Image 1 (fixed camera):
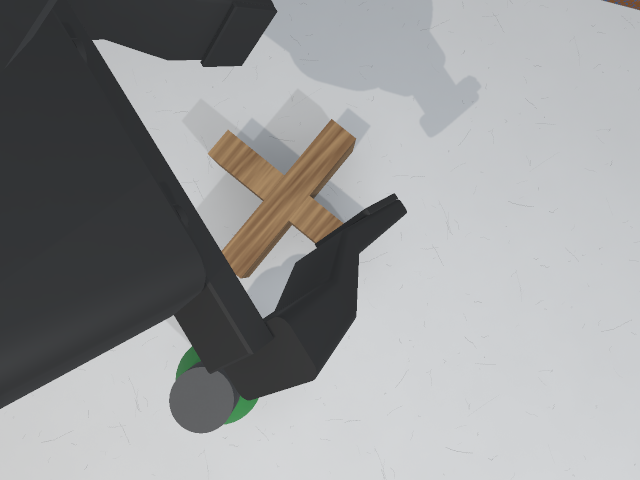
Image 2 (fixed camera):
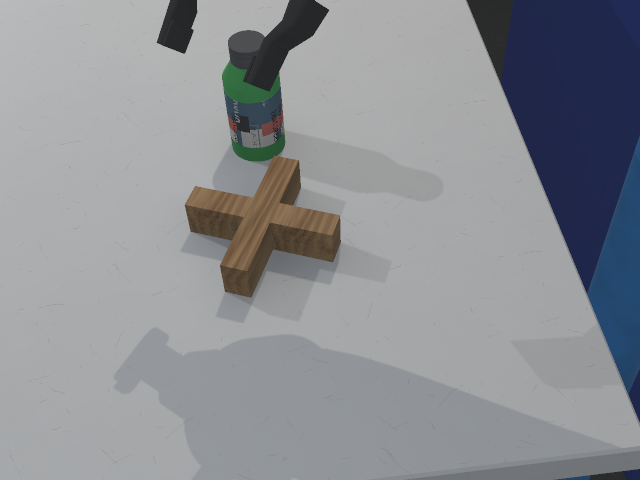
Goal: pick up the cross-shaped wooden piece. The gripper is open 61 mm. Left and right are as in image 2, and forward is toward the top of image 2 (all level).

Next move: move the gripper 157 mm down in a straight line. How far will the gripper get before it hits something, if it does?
About 125 mm
